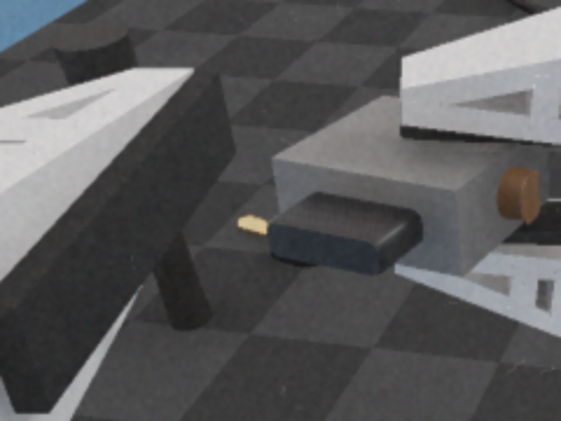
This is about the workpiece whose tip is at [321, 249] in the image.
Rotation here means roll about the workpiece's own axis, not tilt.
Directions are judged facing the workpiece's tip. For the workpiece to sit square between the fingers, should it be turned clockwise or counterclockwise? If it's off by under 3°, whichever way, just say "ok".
Clockwise

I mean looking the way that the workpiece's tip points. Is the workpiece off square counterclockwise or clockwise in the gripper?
Clockwise

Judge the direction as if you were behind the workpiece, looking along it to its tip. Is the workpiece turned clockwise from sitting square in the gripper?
Yes

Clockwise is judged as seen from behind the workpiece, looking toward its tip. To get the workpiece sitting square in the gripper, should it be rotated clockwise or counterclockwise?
Counterclockwise
